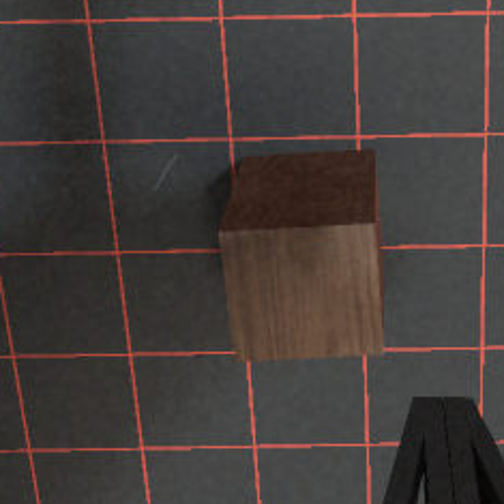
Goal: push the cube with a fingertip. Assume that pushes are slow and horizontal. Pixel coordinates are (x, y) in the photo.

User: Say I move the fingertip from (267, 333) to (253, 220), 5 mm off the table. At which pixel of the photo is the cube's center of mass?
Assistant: (309, 249)

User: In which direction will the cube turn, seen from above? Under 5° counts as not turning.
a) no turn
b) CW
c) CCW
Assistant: b
